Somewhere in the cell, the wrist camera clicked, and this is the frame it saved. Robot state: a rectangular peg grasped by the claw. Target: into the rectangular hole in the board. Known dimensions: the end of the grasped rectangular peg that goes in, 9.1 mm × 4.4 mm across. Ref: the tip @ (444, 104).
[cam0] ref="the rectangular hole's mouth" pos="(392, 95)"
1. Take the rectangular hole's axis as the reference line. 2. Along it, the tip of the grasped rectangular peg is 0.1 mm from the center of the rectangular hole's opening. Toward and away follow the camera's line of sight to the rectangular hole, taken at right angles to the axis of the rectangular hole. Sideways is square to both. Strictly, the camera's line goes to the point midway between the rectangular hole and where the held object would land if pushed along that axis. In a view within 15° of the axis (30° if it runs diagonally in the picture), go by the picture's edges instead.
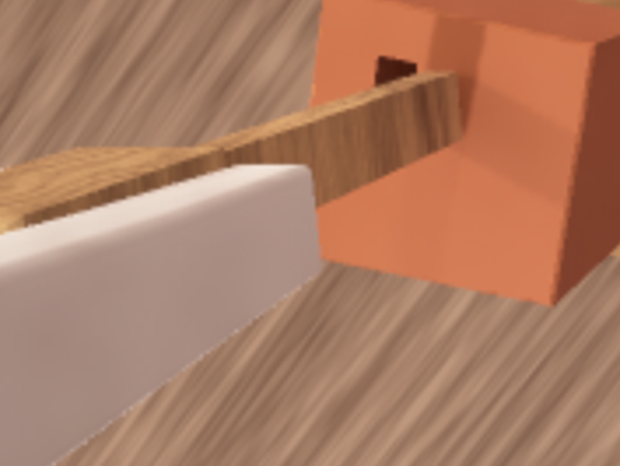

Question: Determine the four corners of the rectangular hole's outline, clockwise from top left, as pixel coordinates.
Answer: (377, 54), (417, 63), (407, 135), (368, 127)
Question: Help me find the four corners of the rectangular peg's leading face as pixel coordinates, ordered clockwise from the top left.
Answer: (429, 74), (454, 74), (460, 134), (434, 134)
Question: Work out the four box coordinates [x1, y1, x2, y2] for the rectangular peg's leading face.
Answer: [429, 74, 460, 134]
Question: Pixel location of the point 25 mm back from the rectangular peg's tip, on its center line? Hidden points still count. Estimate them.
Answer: (325, 152)
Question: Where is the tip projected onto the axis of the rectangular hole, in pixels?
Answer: (392, 95)
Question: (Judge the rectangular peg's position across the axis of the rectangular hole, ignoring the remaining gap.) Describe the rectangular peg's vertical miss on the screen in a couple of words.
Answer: Too far down
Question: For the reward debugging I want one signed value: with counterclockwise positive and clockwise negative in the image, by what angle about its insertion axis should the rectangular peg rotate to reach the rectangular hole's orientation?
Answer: -12.7°
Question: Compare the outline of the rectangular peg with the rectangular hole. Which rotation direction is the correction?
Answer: Clockwise
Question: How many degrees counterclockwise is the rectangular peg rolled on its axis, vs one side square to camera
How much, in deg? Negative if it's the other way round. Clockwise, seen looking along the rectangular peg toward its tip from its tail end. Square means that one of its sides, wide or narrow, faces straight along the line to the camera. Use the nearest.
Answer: -21.2
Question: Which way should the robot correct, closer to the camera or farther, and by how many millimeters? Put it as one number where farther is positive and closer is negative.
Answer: +6.0 mm
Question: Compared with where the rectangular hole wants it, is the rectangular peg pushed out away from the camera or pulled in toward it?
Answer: Pulled in
